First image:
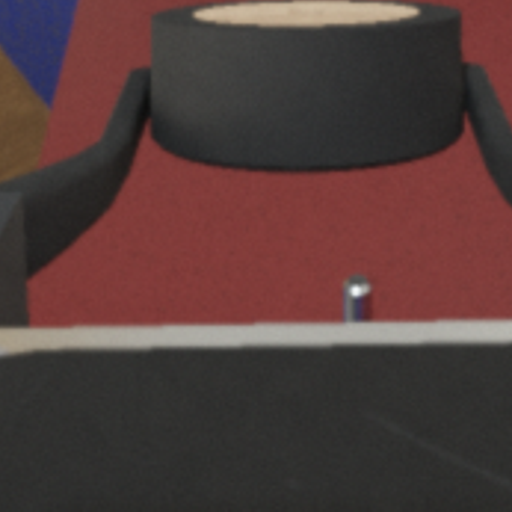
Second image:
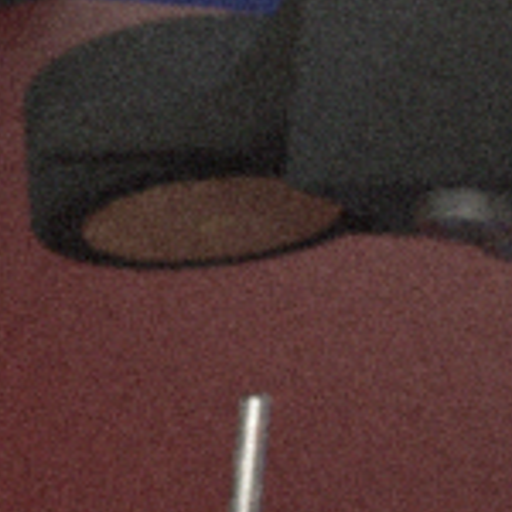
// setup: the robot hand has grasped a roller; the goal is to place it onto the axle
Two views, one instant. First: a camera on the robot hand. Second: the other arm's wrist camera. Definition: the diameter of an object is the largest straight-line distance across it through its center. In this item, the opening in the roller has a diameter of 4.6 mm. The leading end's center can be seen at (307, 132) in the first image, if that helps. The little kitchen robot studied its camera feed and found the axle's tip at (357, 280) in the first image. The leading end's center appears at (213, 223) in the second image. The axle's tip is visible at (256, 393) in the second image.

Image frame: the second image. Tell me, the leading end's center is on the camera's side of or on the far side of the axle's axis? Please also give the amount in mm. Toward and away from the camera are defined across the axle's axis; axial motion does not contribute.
camera's side, 2.4 mm
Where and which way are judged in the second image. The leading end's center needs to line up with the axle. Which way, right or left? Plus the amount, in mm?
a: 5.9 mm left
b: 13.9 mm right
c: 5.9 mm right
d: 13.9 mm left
c
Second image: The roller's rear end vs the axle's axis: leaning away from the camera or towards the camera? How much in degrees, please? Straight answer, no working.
away, 9°
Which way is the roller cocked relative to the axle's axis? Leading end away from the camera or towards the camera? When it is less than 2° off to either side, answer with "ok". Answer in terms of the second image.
towards
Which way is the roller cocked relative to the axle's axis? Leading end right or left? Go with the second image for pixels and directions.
right
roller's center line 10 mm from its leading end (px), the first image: (306, 42)
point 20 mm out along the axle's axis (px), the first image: (357, 113)
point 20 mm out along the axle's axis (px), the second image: (276, 195)
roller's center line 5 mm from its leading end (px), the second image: (208, 176)
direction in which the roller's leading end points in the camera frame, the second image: [0.11, 0.95, -0.28]
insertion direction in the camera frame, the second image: [-0.10, 0.99, -0.13]
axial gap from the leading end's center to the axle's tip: 16.1 mm
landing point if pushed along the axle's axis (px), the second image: (196, 388)
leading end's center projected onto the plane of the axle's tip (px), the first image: (309, 262)
